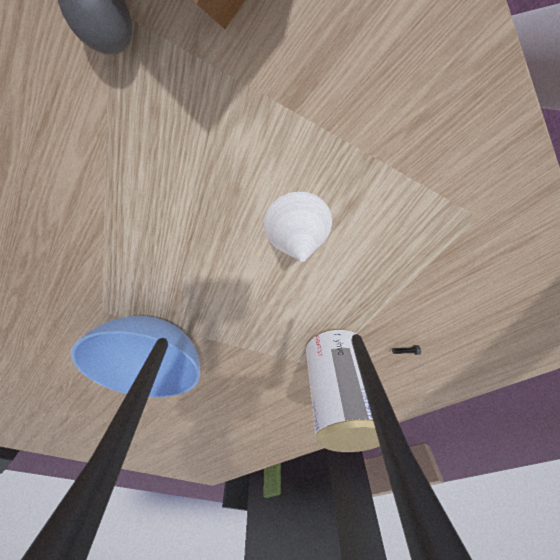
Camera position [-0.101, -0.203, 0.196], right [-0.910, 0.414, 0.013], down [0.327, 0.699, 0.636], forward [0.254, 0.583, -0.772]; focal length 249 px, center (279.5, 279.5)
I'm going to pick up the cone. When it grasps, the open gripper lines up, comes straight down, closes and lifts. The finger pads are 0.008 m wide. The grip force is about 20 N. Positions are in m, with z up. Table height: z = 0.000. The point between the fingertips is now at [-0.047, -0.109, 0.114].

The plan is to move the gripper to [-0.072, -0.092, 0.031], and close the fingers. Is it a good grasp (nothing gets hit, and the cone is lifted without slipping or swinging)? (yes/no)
no
